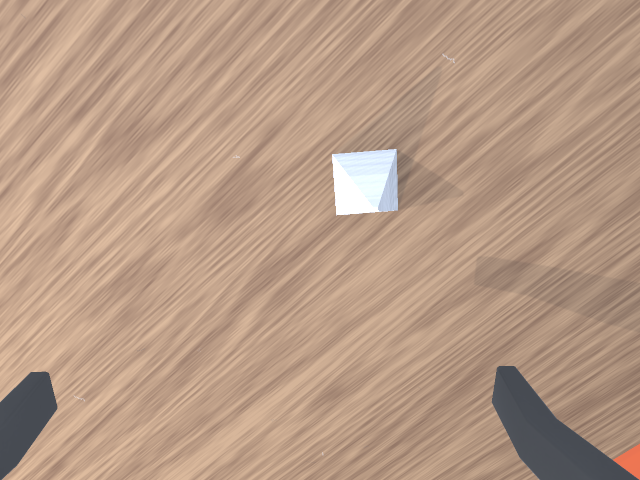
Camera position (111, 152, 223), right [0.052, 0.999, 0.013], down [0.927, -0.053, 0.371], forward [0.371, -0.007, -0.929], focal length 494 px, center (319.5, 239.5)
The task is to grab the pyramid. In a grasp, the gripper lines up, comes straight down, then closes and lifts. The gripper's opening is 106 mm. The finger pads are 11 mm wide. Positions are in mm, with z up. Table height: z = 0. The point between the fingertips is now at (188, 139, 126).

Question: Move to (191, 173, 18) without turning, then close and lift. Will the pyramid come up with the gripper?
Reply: No

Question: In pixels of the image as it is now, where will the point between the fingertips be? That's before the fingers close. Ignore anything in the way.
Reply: (368, 233)

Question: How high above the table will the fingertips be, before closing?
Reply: 18 mm
